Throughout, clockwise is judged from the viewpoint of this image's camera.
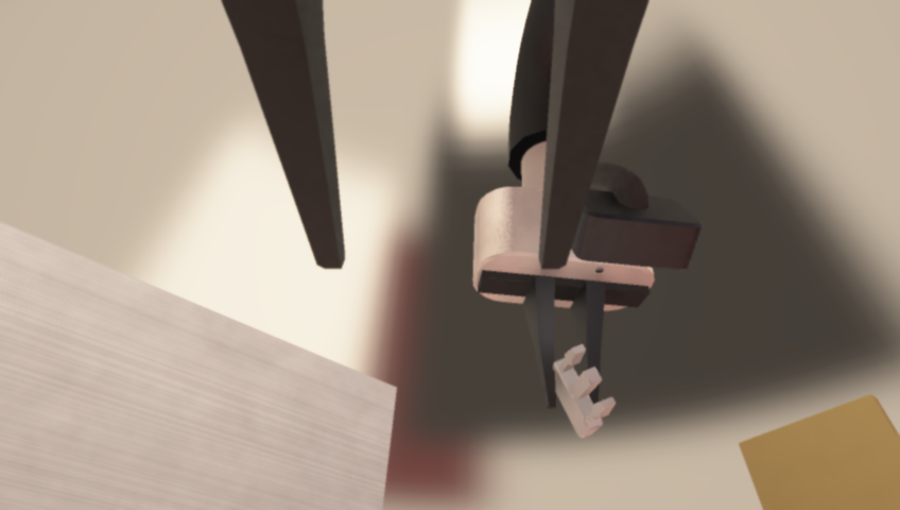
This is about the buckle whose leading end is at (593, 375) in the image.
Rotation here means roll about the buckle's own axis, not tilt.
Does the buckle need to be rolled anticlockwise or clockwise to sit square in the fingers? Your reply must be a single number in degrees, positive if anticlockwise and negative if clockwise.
-25
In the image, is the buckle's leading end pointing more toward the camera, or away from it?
Toward
